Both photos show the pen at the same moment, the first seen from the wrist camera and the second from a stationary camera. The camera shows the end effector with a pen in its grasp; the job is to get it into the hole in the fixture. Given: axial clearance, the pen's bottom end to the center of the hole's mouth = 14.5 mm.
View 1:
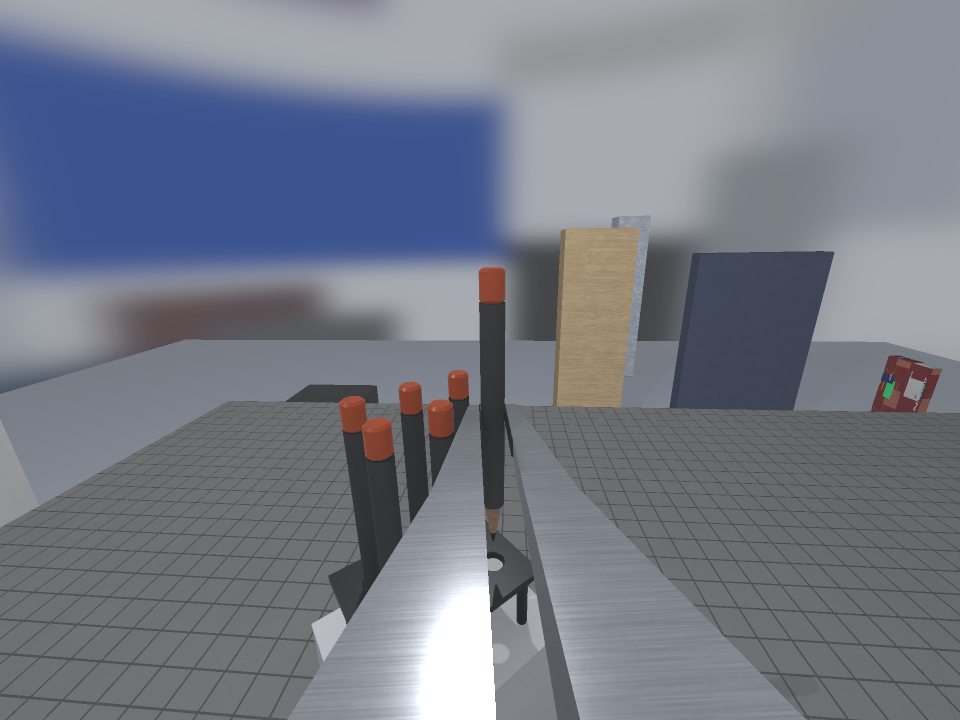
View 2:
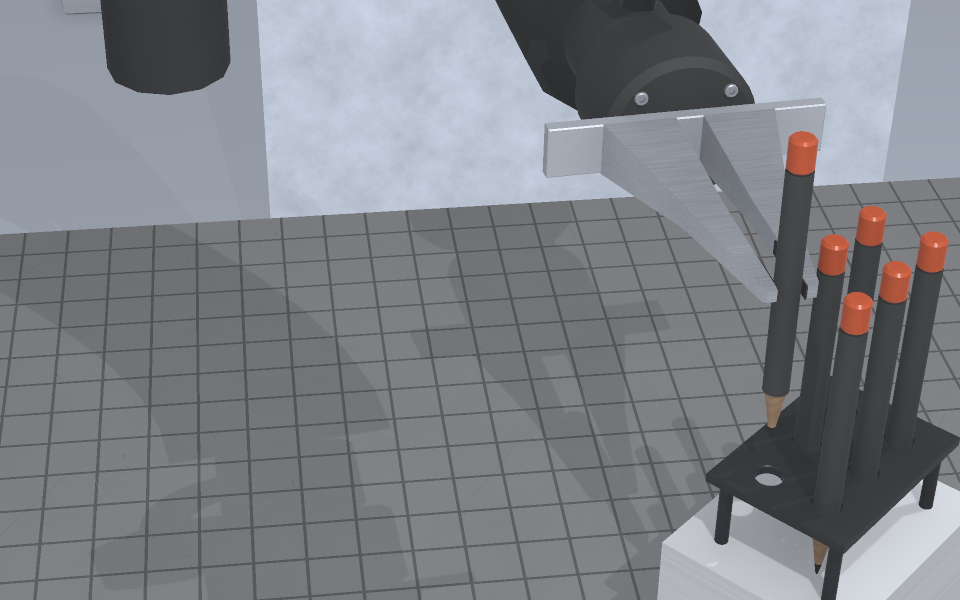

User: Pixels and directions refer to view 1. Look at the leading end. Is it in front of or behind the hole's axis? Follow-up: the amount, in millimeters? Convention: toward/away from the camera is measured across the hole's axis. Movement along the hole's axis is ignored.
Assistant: 3 mm in front
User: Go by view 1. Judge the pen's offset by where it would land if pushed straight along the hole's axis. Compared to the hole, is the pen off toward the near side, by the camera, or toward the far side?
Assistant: Toward the near side, 3 mm.
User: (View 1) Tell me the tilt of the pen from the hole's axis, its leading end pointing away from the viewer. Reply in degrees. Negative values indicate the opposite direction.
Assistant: 1
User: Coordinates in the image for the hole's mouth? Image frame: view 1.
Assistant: (492, 561)
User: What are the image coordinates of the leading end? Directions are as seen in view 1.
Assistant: (493, 540)
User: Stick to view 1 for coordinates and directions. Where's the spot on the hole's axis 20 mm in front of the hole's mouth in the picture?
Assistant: (492, 525)
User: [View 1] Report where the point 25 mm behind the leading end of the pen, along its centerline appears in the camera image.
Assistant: (493, 492)
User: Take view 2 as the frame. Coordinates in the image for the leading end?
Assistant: (770, 437)
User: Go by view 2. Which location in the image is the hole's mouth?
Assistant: (769, 475)
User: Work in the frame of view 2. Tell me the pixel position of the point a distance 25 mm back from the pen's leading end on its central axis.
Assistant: (777, 377)
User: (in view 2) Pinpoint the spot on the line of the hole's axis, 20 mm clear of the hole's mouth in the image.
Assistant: (775, 429)
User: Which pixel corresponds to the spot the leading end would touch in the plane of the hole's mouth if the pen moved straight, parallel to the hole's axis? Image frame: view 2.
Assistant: (766, 470)
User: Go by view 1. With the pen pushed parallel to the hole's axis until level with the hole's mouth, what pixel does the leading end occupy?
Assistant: (493, 566)
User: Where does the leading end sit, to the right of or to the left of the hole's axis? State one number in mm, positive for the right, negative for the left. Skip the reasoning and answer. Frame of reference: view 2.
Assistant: -1
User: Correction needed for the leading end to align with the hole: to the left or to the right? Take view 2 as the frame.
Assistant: right
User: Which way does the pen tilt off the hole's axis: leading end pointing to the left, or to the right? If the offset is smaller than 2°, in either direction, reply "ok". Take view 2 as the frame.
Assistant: ok
